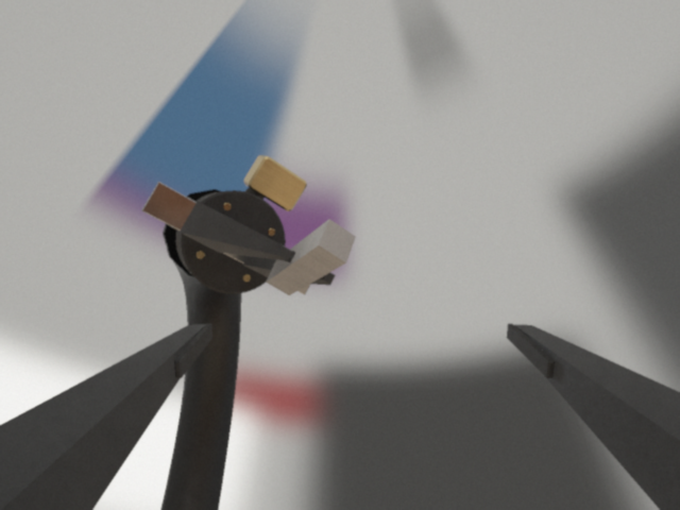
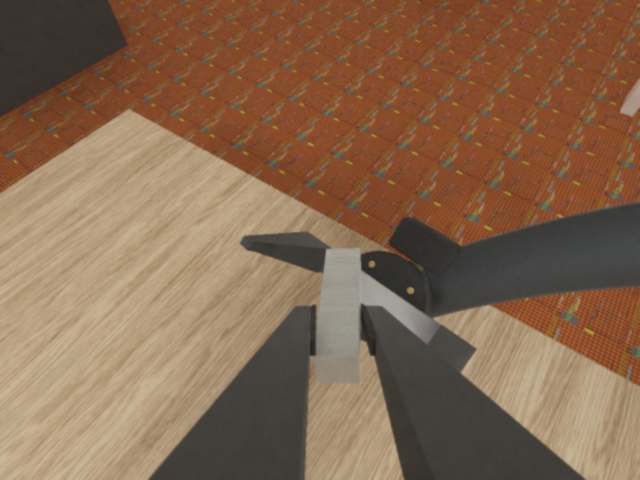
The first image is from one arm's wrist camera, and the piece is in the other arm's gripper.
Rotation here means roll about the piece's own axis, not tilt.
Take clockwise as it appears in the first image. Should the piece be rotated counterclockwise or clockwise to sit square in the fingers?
Counterclockwise

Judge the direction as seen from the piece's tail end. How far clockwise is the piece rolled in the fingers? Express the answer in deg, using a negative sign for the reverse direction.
-6

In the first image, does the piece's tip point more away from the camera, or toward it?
Toward

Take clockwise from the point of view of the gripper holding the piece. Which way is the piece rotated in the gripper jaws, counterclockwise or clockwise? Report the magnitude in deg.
Counterclockwise, 6°
